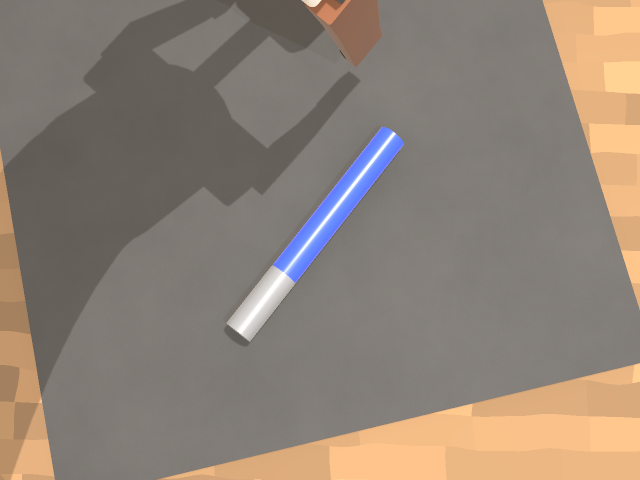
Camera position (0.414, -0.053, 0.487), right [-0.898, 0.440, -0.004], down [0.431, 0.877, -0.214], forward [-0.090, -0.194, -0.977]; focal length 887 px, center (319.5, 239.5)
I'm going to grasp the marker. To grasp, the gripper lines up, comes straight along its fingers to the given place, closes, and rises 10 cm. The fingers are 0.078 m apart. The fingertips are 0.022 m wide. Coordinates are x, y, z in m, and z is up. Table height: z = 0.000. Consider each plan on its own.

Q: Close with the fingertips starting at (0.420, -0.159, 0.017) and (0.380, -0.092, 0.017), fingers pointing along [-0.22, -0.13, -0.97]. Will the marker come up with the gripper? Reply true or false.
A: false

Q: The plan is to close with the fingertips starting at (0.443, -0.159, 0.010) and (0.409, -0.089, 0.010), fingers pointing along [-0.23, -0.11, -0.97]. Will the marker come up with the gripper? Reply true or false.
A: true

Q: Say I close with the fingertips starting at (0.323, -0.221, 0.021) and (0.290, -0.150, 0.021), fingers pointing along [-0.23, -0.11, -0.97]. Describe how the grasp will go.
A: The fingers miss it, and close on air.

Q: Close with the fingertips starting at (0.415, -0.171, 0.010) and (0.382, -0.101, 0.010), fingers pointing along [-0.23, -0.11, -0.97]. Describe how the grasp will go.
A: It's held firmly, and lifts cleanly.

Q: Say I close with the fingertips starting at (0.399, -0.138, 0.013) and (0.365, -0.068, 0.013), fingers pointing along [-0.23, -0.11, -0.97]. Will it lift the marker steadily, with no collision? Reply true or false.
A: false
